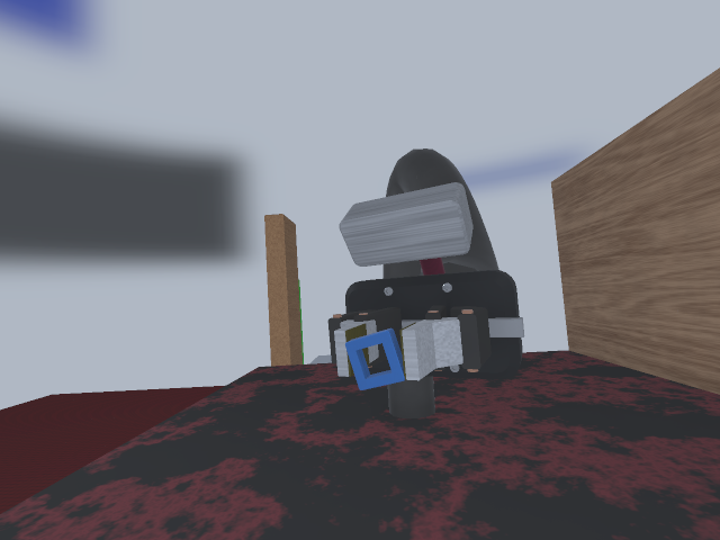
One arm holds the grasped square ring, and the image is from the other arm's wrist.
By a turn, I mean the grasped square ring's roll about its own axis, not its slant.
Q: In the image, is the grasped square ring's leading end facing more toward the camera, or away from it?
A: Toward
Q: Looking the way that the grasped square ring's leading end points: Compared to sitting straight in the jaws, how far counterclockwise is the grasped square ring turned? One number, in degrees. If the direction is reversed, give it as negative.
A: -14
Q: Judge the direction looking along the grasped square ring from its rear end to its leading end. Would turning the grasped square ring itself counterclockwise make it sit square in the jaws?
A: Yes
